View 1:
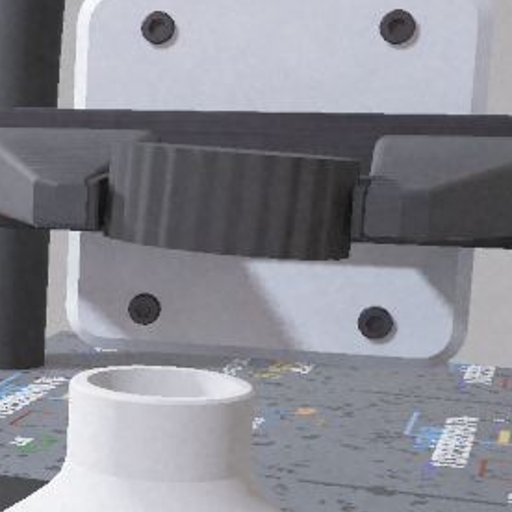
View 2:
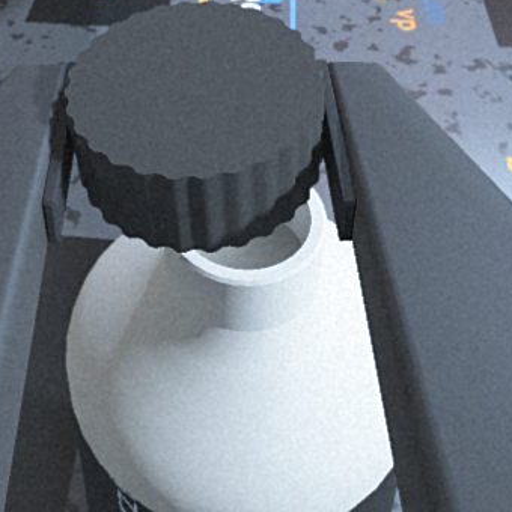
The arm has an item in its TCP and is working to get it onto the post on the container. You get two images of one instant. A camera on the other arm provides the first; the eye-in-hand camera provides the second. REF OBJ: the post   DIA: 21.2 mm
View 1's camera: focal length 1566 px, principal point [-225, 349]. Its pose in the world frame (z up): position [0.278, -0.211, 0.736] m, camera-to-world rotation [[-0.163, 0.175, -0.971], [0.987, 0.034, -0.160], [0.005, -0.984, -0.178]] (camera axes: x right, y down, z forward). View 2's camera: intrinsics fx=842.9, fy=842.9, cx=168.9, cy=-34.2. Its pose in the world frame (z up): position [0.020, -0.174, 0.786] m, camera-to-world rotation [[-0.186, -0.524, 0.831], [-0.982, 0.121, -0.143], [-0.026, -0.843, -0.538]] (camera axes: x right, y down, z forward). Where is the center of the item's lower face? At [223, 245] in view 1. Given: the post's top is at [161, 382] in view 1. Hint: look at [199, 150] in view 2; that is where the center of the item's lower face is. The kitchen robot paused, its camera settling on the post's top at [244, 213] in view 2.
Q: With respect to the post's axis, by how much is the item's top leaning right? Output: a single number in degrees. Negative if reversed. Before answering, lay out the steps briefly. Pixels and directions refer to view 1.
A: Lower end at [223, 245]
10 mm back along its center line: [233, 160]
If it were straight, that would be at [228, 160]
The difference has a component of 5.3 px right
At about 8.93 px/mm, that's 5.3 / 8.93 = 0.6 mm
Its top leans asin(0.6 / 10) = 3° that way, so its lower end points left
So: 3

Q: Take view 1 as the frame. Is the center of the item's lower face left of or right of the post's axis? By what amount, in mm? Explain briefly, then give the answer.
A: Lower end at [223, 245], post at [161, 382]
Gap along the axis ≈ 16.0 mm
Pushed straight on, it lands at [215, 378]
Its miss has a component of 53.8 px right
Scale that way ≈ 8.72 px/mm
Offset = 53.8 / 8.72 = 6.2 mm
So: Right, 6.2 mm

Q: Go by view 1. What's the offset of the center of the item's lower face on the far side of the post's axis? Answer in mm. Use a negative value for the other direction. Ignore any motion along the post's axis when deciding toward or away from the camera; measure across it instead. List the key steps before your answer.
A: View 1: lower end at [223, 245], post at [161, 382]
View 2: lower end at [199, 150], post at [244, 213]
Let g be the gap along the axis, d the offset away from view 1's camera, and s the offset to the right in view 1
s ≈ 6.2 mm
In view 1 it looks 16.5 mm out along the axis: 0.98 g + 0.19 d = 16.5
In view 2 it looks 6.7 mm out along the axis: 0.66 g - 0.74 d - 0.14 s = 6.7
Solving: g = 16.0 mm, d = 4.1 mm
So: 4.1

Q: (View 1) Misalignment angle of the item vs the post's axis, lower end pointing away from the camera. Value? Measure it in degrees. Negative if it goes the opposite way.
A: -2
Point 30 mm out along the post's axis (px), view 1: [174, 126]
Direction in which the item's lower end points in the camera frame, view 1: [-0.07, 0.98, 0.16]
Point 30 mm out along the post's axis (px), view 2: [249, 28]
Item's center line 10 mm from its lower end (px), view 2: [194, 86]
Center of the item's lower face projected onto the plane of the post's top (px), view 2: [200, 243]

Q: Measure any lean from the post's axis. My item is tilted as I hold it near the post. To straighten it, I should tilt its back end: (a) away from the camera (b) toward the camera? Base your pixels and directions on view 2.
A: a
